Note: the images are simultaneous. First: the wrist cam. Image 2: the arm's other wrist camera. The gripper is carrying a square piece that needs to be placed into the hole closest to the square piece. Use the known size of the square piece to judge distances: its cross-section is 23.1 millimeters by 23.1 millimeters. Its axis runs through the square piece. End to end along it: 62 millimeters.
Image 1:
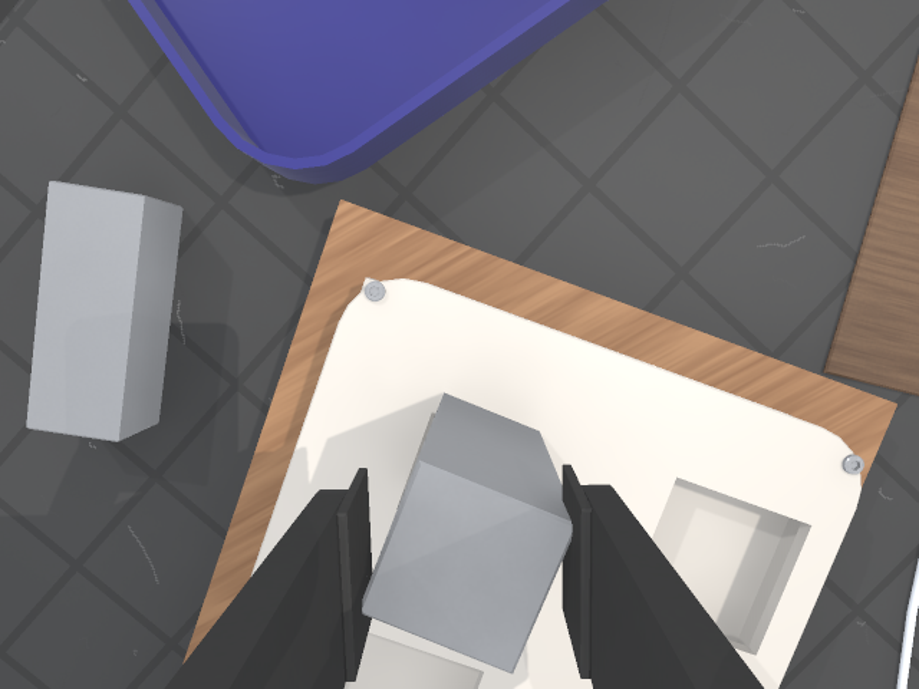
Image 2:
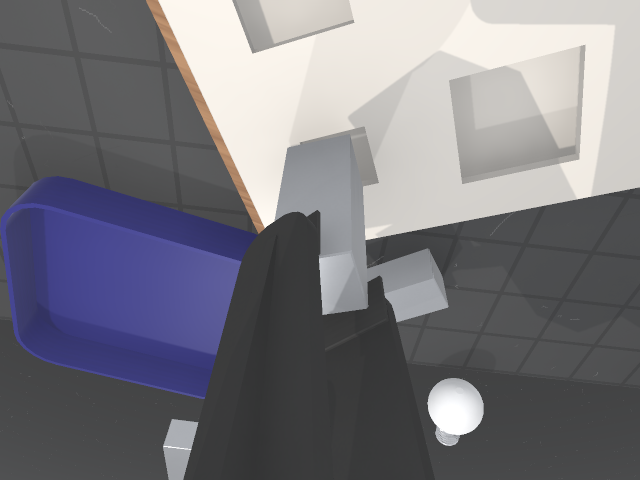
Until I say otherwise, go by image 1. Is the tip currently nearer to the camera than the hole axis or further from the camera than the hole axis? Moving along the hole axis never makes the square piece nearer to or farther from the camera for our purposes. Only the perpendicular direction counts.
nearer
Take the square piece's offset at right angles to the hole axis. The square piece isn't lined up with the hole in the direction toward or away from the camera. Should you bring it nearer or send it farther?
Farther
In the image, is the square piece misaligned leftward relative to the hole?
No
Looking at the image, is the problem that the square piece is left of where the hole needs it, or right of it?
It's right of it.
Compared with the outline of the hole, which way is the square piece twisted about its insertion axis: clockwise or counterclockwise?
It's twisted clockwise.
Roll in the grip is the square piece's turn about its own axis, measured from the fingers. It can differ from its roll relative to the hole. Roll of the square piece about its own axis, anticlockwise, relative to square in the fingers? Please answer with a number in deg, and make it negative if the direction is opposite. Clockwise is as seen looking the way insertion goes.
-23
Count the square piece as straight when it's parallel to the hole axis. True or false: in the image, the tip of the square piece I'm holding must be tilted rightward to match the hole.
False
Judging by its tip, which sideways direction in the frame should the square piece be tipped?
Left
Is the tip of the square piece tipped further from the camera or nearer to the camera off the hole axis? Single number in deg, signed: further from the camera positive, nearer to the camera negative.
1
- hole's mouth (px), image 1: [463, 478]
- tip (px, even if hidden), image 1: [472, 458]
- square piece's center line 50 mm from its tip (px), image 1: [468, 538]
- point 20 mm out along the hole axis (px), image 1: [465, 507]
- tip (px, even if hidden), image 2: [326, 167]
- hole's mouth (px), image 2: [340, 163]
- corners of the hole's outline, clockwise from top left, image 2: [299, 142], [364, 126], [379, 182], [318, 196]
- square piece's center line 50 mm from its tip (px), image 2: [321, 259]
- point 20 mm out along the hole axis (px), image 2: [338, 193]
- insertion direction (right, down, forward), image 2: [0.06, -0.64, 0.76]
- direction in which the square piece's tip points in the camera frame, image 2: [0.04, -0.67, 0.74]
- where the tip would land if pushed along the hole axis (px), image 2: [326, 166]
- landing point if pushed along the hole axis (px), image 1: [472, 457]
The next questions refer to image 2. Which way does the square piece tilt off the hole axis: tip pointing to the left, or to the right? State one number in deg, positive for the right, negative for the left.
-1
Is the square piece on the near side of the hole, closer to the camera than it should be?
No
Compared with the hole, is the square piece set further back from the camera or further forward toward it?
Further back
